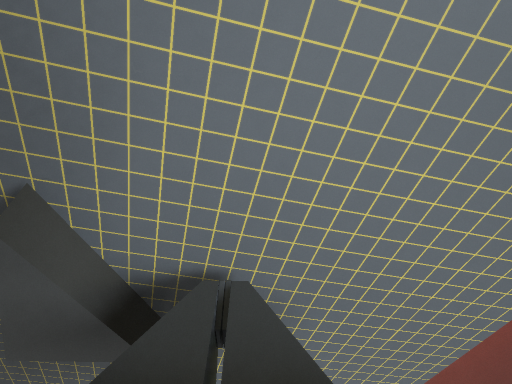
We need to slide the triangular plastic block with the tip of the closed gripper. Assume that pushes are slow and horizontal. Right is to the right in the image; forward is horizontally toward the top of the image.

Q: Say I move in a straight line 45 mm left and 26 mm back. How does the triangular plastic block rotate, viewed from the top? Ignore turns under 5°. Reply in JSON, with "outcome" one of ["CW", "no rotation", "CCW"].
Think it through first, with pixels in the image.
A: The push goes from (226, 289) to (120, 326).
In the image, it goes mostly left.
The center of mass is at (68, 305). Projected to the push's height, it's at (70, 300).
The push's line passes below the center of mass.
Pushing left, below the center of mass, turns it clockwise.
Answer: {"outcome": "CW"}
